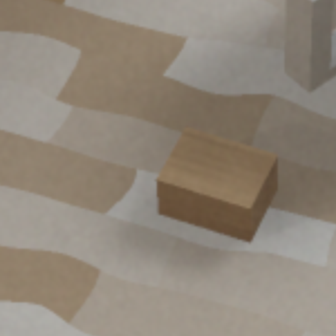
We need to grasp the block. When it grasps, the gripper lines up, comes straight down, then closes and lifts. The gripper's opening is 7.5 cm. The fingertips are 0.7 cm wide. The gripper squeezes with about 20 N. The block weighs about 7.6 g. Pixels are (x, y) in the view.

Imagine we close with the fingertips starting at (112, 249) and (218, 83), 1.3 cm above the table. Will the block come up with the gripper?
Yes.
